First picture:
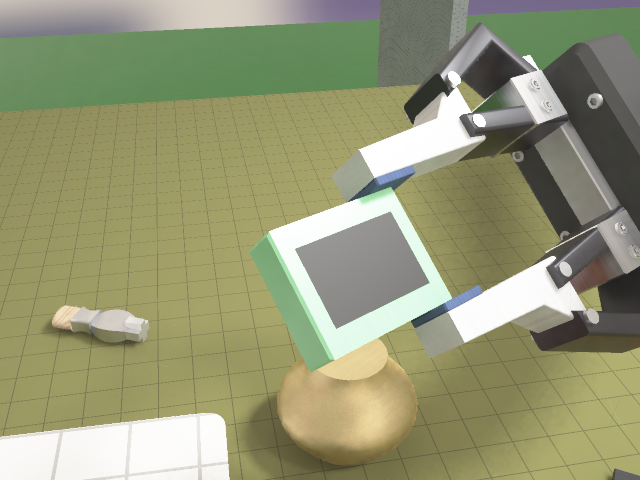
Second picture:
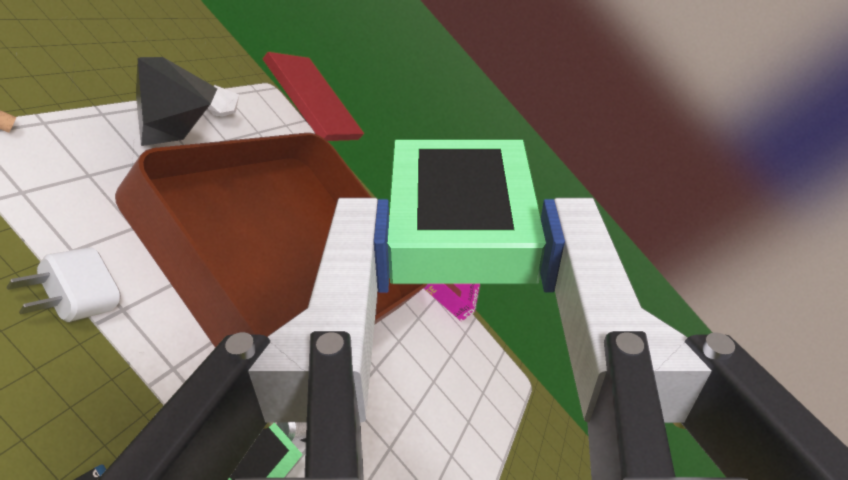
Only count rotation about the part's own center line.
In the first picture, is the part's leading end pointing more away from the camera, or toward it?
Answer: Toward

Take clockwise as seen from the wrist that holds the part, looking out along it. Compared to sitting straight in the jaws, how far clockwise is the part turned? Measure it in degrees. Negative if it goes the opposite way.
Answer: 0
